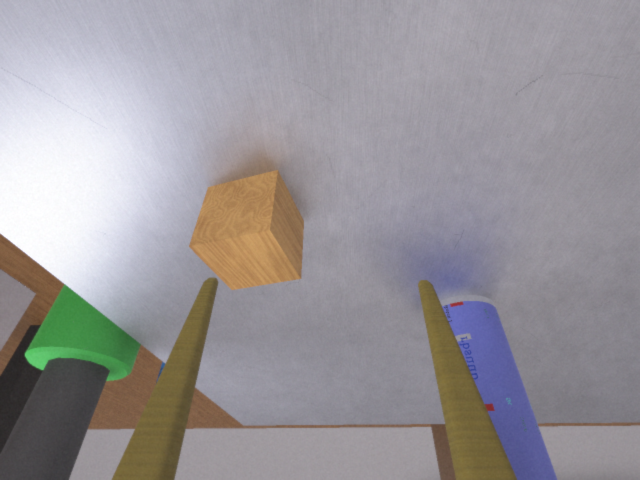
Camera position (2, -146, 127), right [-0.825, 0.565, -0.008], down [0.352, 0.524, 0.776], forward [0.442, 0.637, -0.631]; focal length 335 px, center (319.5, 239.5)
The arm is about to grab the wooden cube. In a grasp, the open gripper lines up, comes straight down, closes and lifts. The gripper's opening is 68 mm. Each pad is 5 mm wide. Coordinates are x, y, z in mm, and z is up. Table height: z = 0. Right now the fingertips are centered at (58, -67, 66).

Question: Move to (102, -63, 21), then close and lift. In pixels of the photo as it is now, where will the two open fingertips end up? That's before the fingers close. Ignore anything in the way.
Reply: (181, 231) and (320, 233)

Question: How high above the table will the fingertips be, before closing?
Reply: 21 mm

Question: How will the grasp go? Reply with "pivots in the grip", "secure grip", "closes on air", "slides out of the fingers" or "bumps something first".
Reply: secure grip
